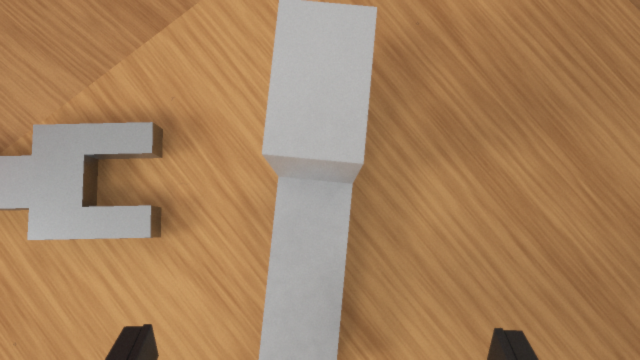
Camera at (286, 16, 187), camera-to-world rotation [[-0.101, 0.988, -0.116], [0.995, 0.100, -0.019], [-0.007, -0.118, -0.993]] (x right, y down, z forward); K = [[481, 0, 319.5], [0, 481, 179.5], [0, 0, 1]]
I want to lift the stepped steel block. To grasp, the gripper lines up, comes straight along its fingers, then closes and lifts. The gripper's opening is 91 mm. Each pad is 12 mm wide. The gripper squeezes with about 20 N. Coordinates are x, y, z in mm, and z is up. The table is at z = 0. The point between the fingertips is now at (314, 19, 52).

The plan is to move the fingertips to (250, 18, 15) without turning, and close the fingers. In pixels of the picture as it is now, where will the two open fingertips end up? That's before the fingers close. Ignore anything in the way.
(212, 137) and (463, 139)

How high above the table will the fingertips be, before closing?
15 mm

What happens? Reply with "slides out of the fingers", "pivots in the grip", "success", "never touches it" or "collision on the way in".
success

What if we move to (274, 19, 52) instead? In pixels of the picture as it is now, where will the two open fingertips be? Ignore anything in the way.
(175, 196) and (498, 198)
